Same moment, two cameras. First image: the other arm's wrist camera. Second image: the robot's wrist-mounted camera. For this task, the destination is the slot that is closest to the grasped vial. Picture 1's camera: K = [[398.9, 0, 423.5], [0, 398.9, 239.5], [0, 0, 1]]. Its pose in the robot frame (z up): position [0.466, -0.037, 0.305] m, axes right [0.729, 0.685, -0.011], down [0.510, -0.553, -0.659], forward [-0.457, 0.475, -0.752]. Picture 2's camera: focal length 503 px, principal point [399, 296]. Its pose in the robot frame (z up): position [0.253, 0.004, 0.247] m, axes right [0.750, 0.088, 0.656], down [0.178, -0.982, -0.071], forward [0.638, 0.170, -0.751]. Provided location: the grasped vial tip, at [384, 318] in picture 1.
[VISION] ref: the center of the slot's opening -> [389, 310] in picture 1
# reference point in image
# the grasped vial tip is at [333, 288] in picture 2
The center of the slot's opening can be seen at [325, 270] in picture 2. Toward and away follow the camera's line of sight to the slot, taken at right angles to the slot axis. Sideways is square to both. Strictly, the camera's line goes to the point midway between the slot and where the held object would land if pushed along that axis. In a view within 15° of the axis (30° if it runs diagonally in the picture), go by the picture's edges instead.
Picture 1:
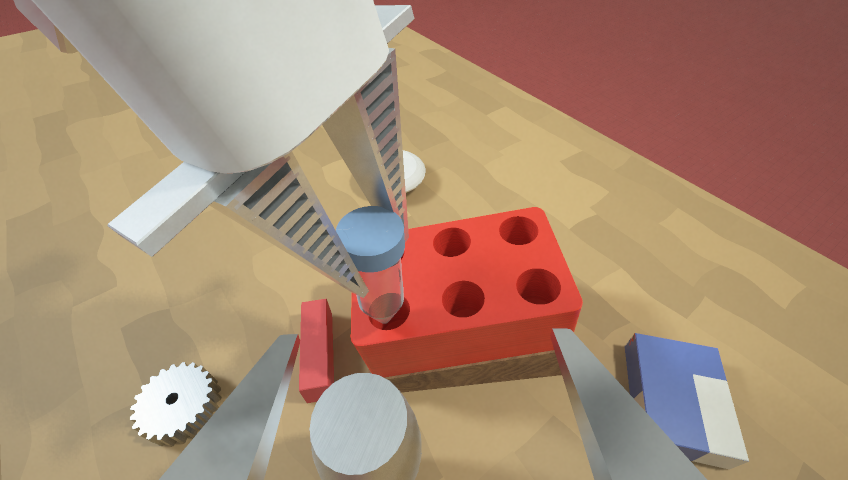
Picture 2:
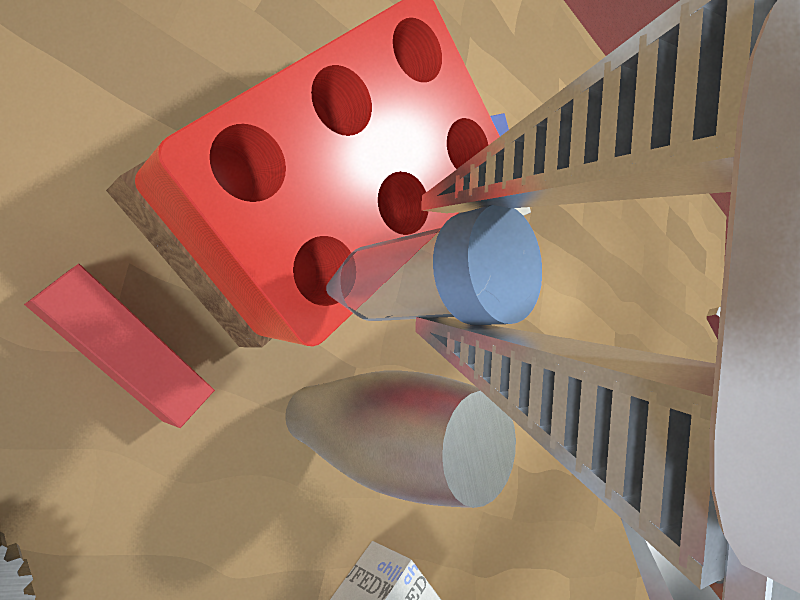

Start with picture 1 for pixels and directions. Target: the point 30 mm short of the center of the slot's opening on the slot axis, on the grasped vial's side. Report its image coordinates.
[378, 285]
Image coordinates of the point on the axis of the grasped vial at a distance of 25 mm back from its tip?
[380, 297]
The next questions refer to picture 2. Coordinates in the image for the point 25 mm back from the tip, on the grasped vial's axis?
[373, 283]
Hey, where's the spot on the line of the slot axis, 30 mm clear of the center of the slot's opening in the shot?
[365, 268]
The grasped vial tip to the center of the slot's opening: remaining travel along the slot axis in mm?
2 mm
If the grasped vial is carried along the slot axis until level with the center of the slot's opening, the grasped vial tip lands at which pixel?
[330, 288]
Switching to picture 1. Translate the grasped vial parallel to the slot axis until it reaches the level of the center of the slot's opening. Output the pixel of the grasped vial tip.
[385, 320]
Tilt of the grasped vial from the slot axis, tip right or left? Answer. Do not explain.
Left
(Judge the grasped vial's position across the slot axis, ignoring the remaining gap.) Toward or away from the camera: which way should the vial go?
Away from the camera
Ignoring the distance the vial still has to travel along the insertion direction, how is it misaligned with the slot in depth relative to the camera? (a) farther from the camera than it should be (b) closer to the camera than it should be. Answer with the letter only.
b
